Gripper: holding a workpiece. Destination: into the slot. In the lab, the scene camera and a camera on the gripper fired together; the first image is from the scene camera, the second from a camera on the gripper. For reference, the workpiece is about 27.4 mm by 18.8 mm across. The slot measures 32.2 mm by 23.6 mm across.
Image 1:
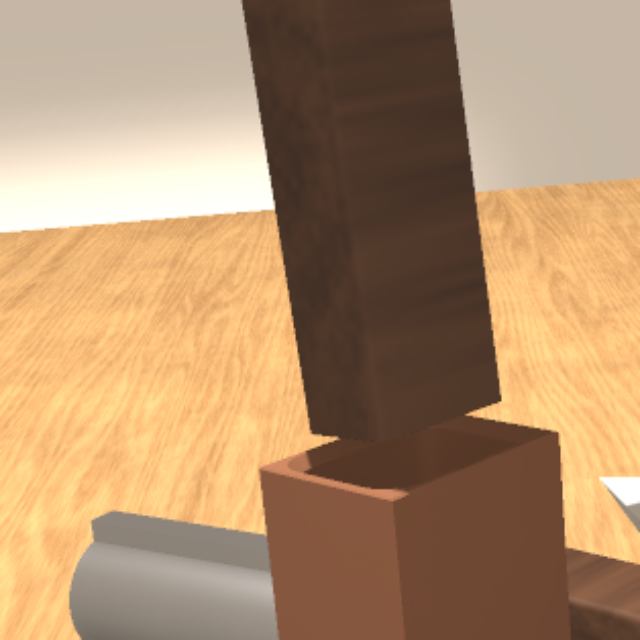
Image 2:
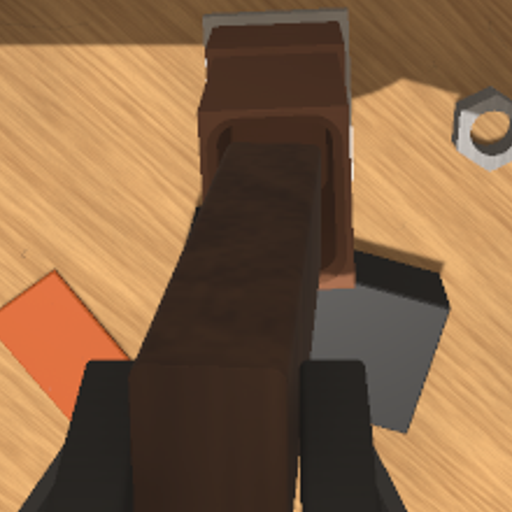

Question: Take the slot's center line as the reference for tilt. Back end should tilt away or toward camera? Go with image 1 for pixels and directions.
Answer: toward
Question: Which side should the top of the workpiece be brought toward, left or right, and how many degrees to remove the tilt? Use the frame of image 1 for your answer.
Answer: Right, 3°
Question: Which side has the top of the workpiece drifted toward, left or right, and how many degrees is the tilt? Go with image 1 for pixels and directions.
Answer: Left, 3°
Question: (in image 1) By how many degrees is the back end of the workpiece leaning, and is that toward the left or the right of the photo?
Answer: 3°, toward the left.
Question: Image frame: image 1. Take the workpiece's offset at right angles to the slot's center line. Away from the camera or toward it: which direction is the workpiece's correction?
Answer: Toward the camera.
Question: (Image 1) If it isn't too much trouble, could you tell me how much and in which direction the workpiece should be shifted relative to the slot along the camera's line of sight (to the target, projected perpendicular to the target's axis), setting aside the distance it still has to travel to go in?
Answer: 0.8 mm toward the camera
